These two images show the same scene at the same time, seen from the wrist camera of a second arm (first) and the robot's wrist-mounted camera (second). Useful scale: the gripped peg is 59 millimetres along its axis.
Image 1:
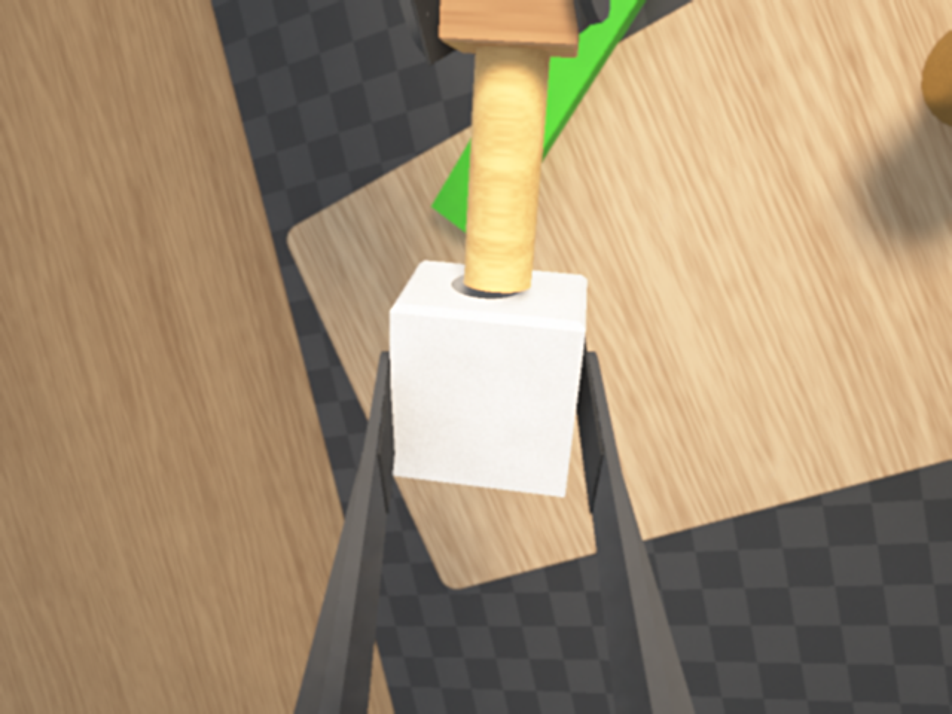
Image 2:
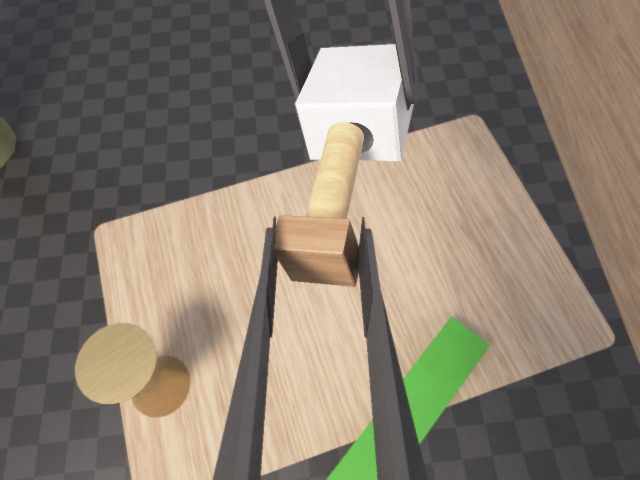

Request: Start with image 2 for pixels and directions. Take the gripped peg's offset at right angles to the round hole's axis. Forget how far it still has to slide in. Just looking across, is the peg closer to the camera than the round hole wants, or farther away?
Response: closer
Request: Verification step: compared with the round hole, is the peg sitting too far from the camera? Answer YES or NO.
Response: NO
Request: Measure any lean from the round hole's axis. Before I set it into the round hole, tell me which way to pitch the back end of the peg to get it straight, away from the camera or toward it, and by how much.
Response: Toward the camera by 9°
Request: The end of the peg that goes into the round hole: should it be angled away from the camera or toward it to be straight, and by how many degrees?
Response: Away from the camera, 9°
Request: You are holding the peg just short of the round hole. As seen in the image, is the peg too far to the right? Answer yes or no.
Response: No
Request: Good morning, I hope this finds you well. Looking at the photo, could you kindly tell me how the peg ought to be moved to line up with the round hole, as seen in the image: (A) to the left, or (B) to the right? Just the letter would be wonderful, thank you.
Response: B
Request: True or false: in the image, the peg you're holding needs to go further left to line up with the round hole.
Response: False
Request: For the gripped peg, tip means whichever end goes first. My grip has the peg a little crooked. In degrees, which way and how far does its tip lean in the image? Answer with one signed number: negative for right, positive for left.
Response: 4°
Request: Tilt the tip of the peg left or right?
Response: Right
